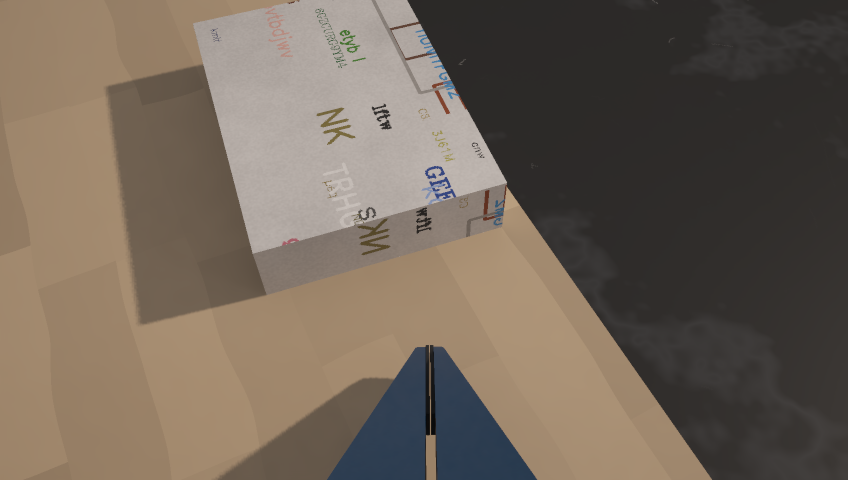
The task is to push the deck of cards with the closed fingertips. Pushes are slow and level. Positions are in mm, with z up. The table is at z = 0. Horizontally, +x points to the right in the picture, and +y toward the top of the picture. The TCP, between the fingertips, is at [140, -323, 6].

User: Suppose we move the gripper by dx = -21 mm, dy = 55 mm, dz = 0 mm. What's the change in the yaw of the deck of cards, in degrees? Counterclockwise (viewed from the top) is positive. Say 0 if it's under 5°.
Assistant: 0
